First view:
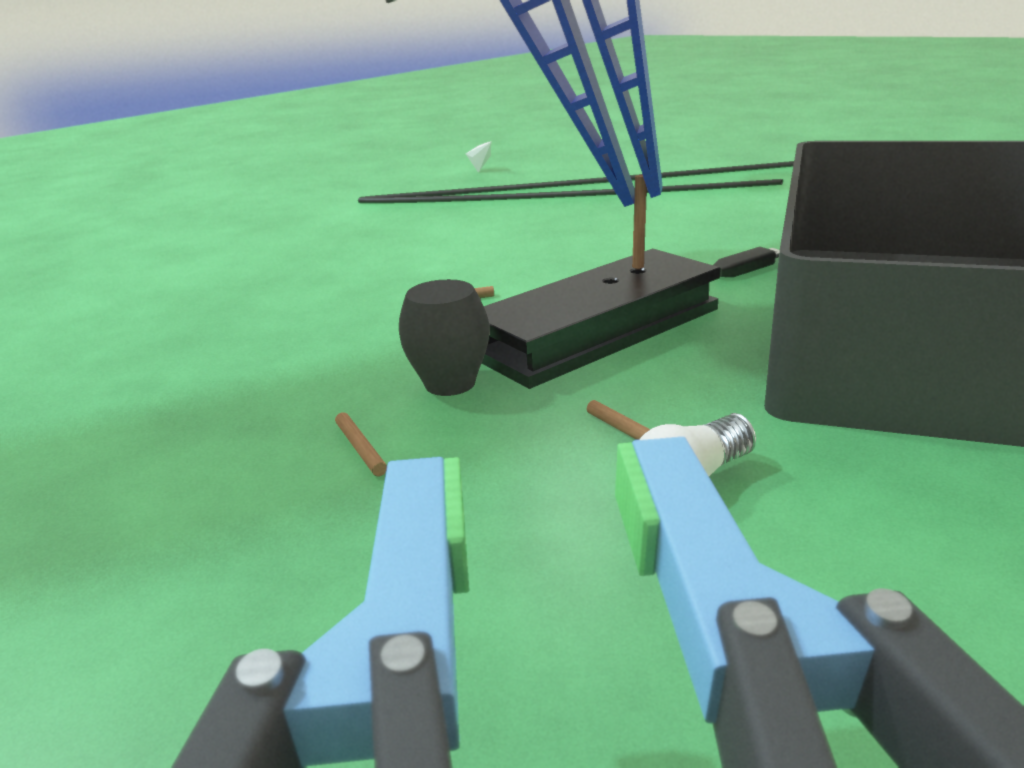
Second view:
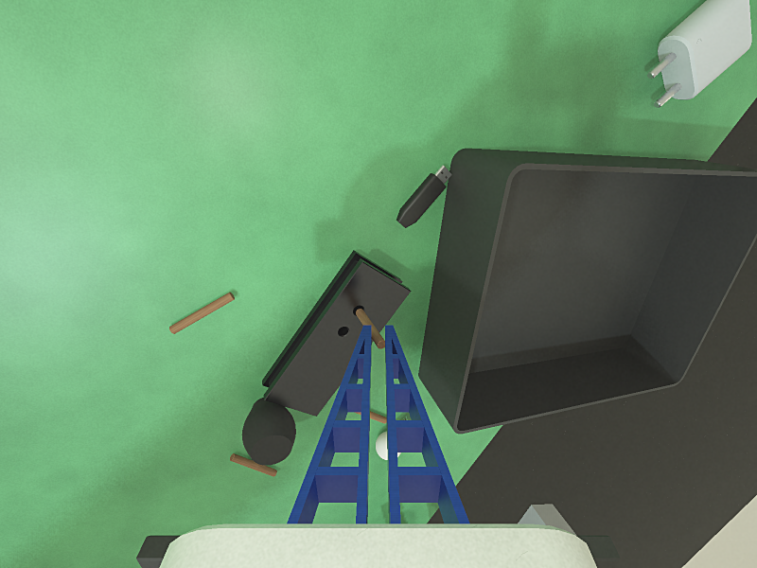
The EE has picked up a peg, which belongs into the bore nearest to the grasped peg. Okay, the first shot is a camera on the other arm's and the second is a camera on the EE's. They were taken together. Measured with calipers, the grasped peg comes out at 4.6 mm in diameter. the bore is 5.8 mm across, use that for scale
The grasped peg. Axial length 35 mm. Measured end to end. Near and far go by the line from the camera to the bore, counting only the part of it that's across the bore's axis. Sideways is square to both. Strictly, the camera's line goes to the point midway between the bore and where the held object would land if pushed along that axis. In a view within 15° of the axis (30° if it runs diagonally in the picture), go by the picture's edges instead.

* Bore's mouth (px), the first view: (638, 270)
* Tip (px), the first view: (638, 267)
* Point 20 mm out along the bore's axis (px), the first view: (638, 220)
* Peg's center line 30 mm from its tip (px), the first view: (640, 189)
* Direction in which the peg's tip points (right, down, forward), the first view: [0.04, 0.90, 0.42]
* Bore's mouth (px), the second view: (358, 310)
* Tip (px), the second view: (359, 312)
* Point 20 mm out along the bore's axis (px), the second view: (370, 329)
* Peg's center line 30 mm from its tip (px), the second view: (378, 339)
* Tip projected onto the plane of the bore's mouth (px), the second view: (358, 310)
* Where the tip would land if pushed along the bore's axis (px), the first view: (638, 270)
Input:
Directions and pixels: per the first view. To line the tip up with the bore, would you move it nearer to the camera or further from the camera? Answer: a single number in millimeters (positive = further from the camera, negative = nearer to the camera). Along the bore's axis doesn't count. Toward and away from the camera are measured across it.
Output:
+0.1
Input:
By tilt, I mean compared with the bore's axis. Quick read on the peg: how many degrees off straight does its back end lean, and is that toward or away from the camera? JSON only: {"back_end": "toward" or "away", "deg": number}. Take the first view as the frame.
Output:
{"back_end": "away", "deg": 3.0}
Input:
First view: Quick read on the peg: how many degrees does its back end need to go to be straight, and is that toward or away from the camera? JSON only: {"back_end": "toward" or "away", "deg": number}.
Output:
{"back_end": "toward", "deg": 3.0}
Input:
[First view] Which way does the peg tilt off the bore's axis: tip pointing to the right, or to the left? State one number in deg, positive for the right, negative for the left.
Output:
-1.2
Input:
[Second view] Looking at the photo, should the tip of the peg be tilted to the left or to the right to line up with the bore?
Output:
To the right.
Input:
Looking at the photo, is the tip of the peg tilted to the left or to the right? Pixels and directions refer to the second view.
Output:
To the left.
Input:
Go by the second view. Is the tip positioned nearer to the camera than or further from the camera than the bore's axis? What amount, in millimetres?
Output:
Further, 0.1 mm
